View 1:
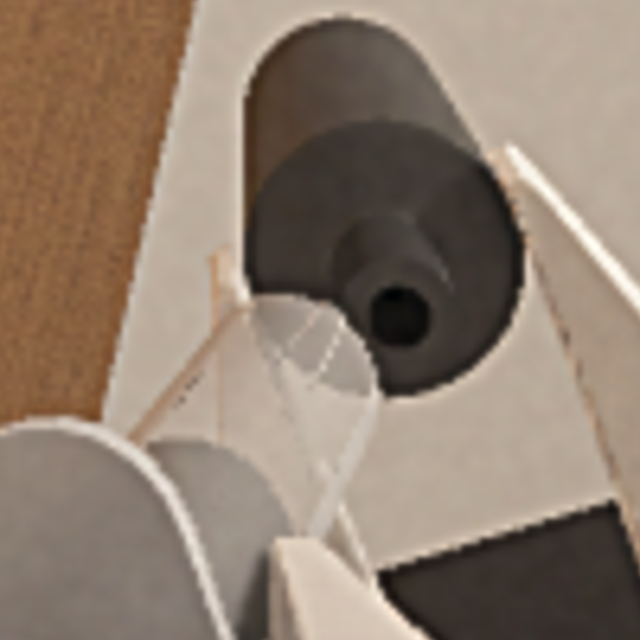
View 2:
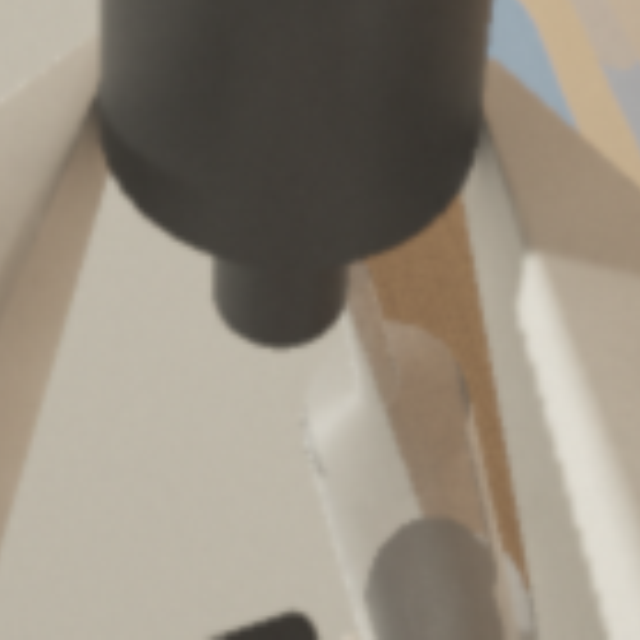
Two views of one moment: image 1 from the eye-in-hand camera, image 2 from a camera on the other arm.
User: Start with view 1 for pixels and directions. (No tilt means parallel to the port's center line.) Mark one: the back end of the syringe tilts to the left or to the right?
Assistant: left

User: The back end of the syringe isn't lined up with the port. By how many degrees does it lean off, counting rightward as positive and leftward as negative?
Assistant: -15°

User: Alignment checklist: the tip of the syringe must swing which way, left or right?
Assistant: left

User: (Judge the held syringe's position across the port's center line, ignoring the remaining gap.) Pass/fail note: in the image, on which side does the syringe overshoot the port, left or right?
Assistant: Left

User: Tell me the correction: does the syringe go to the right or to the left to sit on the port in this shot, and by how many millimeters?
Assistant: To the right, 7 millimeters

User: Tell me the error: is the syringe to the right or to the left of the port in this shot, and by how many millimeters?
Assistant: To the left, 7 millimeters

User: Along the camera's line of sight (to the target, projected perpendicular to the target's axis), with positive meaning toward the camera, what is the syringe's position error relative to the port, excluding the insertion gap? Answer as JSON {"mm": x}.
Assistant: {"mm": 2}

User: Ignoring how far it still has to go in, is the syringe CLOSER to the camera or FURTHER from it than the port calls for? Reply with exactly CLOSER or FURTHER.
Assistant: CLOSER

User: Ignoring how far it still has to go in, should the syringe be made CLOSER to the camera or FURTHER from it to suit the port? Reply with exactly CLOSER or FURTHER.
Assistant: FURTHER
